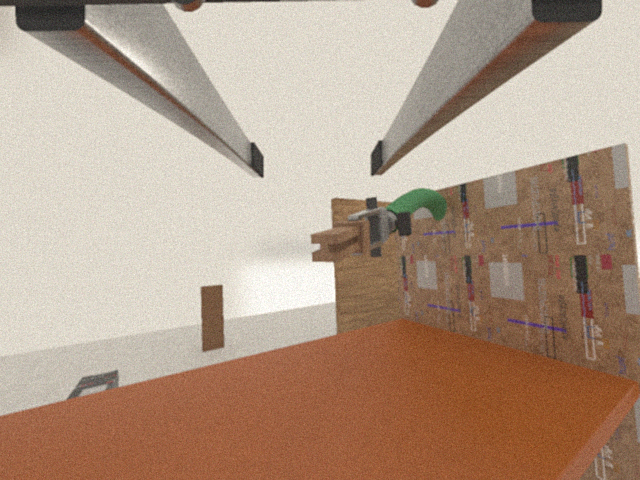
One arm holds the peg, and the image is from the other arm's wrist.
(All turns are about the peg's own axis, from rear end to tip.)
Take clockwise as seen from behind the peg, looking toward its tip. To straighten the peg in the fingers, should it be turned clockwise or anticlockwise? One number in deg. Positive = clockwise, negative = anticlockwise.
+3.1
